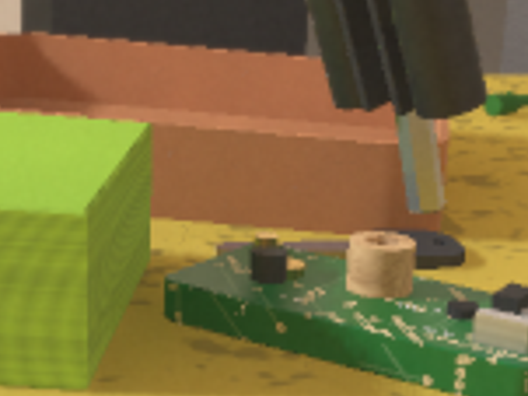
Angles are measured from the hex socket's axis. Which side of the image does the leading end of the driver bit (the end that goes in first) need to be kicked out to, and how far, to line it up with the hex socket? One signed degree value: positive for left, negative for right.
13°
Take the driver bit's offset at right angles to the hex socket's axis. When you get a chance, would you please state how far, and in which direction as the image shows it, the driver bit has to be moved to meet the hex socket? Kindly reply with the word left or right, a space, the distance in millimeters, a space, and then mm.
left 8 mm
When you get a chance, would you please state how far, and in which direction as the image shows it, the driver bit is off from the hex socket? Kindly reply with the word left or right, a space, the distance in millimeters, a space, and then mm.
right 8 mm
